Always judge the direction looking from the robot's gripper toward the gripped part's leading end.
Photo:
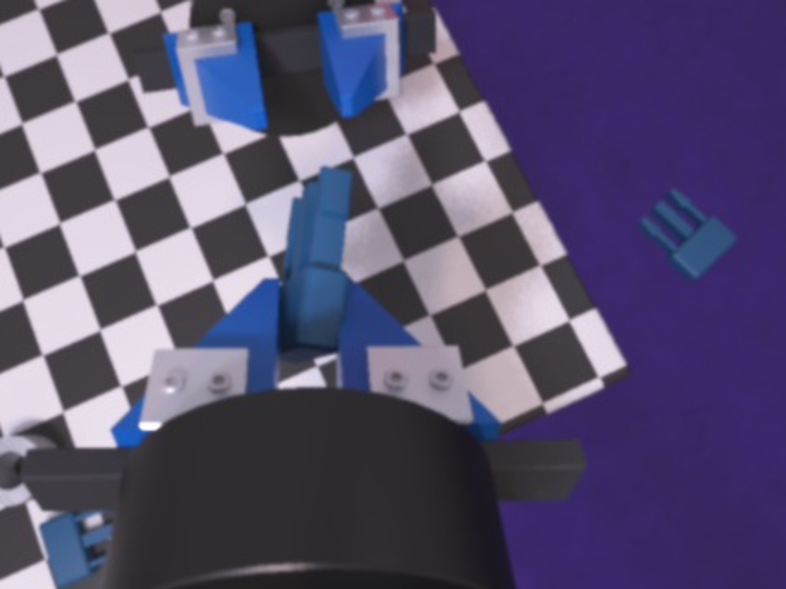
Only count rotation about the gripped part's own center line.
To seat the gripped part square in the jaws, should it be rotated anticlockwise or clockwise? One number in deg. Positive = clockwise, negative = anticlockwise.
-17
